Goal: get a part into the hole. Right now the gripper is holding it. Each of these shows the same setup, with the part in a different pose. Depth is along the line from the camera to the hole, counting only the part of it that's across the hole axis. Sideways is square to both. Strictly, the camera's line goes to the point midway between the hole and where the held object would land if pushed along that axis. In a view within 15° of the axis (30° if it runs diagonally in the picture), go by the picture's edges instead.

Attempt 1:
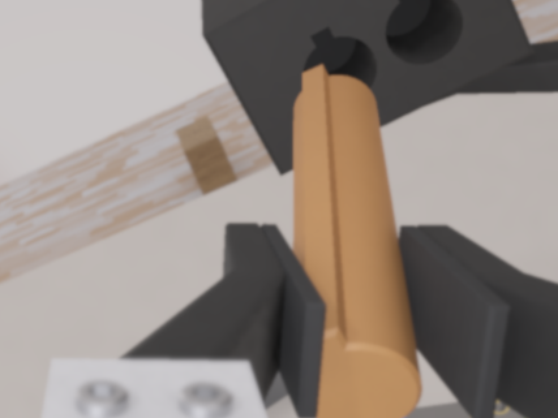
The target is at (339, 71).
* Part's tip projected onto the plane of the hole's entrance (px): (317, 75)

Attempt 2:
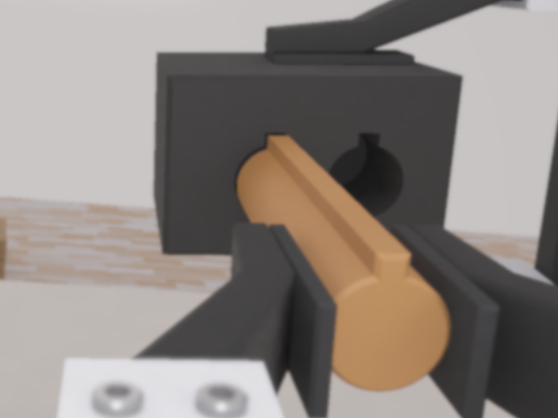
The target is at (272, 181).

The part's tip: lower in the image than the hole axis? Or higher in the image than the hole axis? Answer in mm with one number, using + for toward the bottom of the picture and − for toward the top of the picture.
0
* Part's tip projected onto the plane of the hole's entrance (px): (272, 181)

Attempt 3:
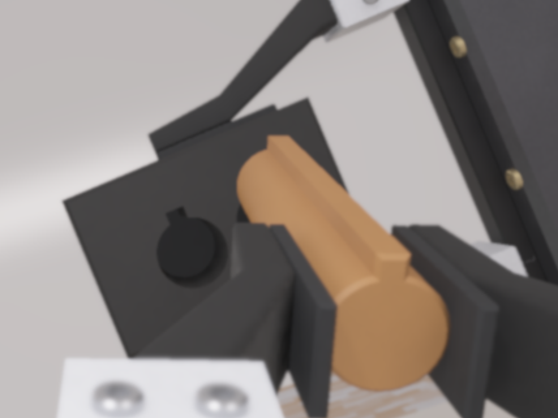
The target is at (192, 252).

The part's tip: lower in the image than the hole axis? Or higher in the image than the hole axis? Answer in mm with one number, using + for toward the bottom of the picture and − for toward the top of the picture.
-15
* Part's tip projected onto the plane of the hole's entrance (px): (264, 185)

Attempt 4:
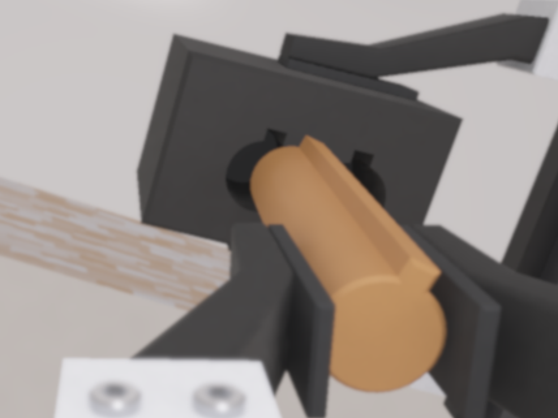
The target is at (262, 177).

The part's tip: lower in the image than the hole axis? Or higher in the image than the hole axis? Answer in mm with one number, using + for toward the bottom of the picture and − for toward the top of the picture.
0
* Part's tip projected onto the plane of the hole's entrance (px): (282, 175)
